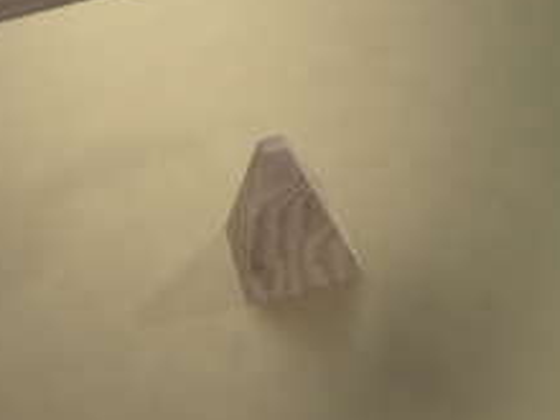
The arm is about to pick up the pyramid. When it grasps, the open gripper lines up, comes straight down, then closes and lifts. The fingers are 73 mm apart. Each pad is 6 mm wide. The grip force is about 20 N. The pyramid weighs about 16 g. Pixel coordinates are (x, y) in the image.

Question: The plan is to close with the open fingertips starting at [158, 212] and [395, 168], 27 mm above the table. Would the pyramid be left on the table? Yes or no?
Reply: No
